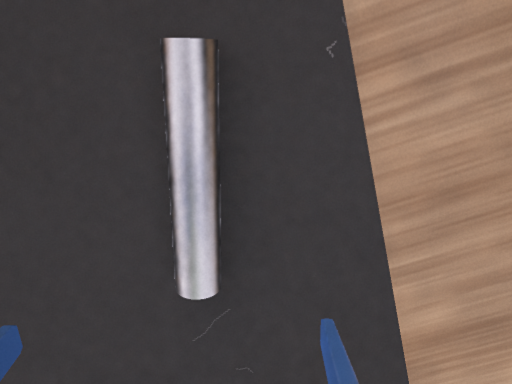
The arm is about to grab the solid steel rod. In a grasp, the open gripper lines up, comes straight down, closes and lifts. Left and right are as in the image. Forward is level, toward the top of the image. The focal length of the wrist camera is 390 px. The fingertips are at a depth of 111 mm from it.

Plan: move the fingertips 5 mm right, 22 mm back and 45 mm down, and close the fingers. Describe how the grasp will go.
The fingers miss it, and close on air.

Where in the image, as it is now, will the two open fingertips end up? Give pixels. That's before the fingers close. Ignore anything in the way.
(103, 305) and (312, 301)

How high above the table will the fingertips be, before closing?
9 mm

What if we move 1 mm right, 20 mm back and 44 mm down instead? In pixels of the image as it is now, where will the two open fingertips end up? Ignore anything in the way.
(93, 302) and (303, 298)

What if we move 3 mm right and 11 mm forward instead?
(22, 302) and (334, 296)
